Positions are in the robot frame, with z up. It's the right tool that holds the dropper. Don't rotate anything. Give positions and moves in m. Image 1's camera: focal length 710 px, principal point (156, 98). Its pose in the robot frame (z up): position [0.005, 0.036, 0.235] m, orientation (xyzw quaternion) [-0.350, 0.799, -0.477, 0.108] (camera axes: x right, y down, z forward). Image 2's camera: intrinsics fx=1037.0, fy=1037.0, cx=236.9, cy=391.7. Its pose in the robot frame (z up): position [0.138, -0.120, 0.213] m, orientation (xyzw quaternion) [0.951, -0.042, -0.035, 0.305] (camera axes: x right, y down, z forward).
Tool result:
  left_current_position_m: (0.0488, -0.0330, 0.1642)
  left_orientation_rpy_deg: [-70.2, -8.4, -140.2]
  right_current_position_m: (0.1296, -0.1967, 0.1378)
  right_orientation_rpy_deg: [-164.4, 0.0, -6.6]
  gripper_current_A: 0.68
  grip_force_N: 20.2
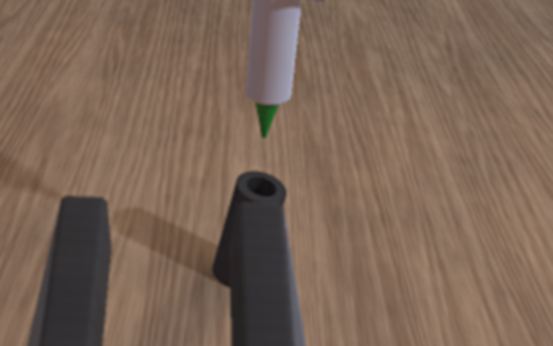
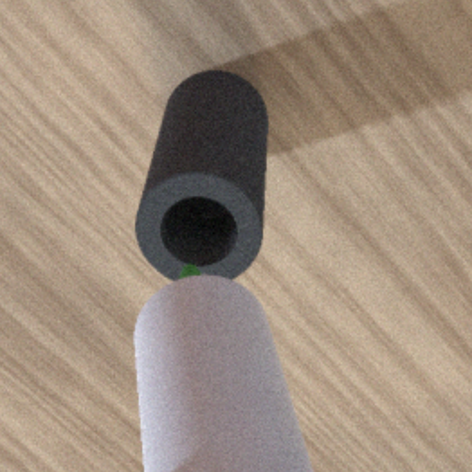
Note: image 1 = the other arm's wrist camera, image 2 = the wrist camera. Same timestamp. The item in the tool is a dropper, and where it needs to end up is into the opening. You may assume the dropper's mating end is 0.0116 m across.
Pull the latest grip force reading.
20.2 N
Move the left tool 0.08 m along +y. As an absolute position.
(0.0488, 0.0470, 0.1642)
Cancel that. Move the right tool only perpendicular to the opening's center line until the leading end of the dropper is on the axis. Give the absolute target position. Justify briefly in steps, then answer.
Now at (0.1296, -0.1967, 0.1378)
Move by (-0.0018, -0.0085, 0.0000)
x: 0.1296 - 0.0018 = 0.1278
y: -0.1967 - 0.0085 = -0.2052
z: 0.1378 + 0.0000 = 0.1378
Final answer: (0.1278, -0.2052, 0.1378)
